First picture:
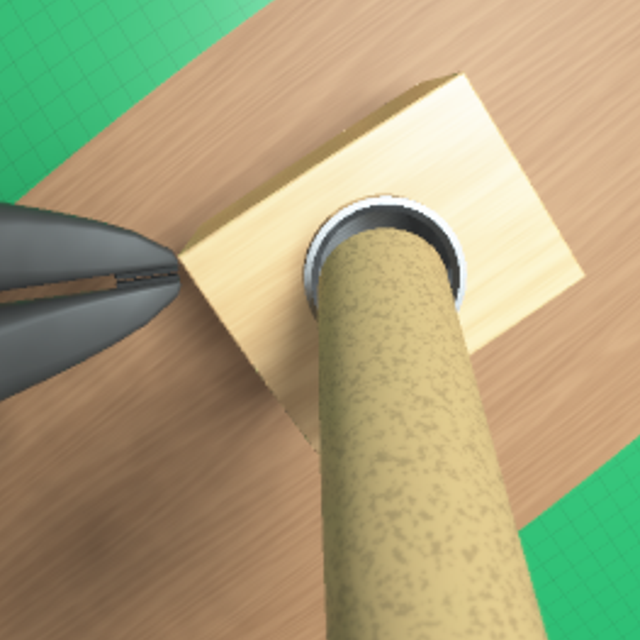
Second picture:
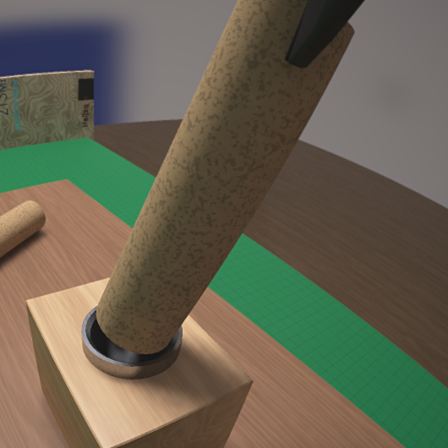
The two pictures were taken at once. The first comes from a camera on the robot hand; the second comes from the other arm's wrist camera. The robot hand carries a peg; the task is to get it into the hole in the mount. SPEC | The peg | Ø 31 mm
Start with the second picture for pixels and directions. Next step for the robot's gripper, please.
Swing the peg's tail end 19° left and 4° away from the camera, pivoting on its tip. Move the peg 0.8 mm left and 1.5 mm away from the camera. Then guide it straight in.
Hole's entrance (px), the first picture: (386, 279)
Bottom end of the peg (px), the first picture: (383, 286)
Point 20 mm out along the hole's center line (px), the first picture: (398, 295)
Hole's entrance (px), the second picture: (132, 328)
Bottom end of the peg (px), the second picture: (134, 321)
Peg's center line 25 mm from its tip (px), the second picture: (161, 274)
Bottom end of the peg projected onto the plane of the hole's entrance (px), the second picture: (134, 331)
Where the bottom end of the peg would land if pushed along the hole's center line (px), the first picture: (380, 282)

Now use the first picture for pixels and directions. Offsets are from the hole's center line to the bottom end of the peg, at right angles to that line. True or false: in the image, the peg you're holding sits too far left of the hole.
True

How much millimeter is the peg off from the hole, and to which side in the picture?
1.5 mm to the left

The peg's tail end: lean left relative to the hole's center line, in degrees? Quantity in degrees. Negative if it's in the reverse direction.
3

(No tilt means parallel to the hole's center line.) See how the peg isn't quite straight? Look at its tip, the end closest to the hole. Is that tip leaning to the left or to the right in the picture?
Right
